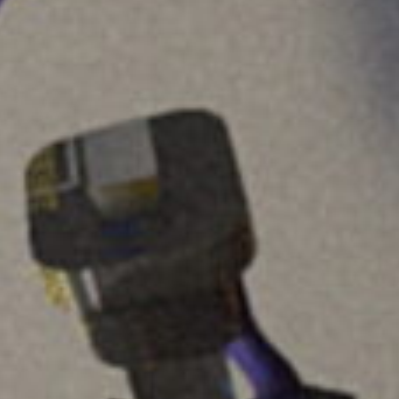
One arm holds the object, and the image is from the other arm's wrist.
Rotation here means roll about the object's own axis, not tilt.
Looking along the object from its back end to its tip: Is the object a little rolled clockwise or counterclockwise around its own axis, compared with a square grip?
Clockwise
